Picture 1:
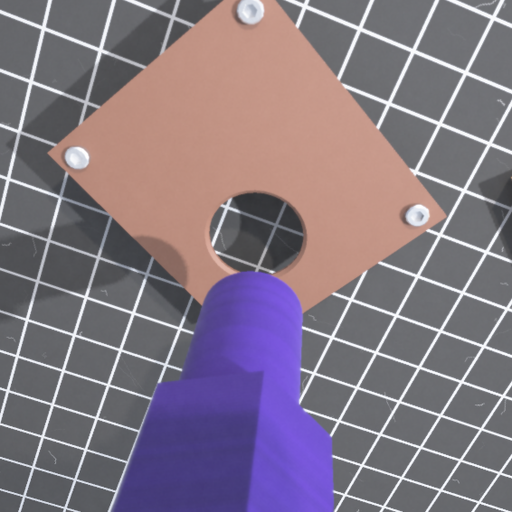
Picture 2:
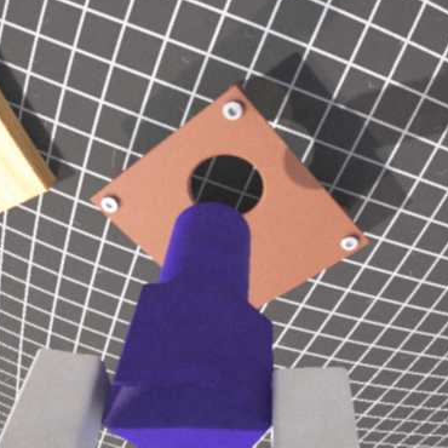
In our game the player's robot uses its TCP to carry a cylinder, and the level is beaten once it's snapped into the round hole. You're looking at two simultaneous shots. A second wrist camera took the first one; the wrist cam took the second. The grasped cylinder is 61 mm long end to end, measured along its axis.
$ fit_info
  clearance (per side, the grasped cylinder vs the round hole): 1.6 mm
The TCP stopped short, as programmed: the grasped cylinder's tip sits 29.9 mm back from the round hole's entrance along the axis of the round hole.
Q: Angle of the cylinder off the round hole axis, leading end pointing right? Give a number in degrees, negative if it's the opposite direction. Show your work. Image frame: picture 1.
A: Leading end at [252, 315]
30 mm back along its center line: [233, 423]
If it were straight, that would be at [233, 423]
The difference has a component of 0.0 px right
At about 6.06 px/mm, that's 0.0 / 6.06 = 0.0 mm
Its rear end leans asin(0.0 / 30) = 0° that way
Final answer: 0

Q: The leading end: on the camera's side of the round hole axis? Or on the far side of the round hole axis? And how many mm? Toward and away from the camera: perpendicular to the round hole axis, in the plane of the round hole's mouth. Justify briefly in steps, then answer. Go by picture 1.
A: Picture 1: leading end at [252, 315], round hole at [255, 237]
Picture 2: leading end at [211, 234], round hole at [226, 188]
Let g be the gap along the axis, d the offset away from picture 1's camera, and s the offset to the right in picture 1
s ≈ 2.5 mm
In picture 1 it looks 16.3 mm out along the axis: 0.48 g + 0.88 d - 0.01 s = 16.3
In picture 2 it looks 13.2 mm out along the axis: 0.51 g - 0.86 d - 0.04 s = 13.2
Solving: g = 29.9 mm, d = 2.3 mm
Final answer: 2.3 mm to the far side

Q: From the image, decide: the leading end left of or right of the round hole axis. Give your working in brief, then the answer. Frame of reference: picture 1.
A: Leading end at [252, 315], round hole at [255, 237]
Gap along the axis ≈ 29.9 mm
Pushed straight in, it lands at [263, 246]
Its miss has a component of 9.5 px right
Scale that way ≈ 3.85 px/mm
Offset = 9.5 / 3.85 = 2.5 mm
Final answer: right
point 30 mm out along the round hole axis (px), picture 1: [242, 304]
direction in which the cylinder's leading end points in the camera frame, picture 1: [0.02, -0.36, 0.93]
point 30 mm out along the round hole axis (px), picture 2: [219, 243]
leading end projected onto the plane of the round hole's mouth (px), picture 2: [220, 181]
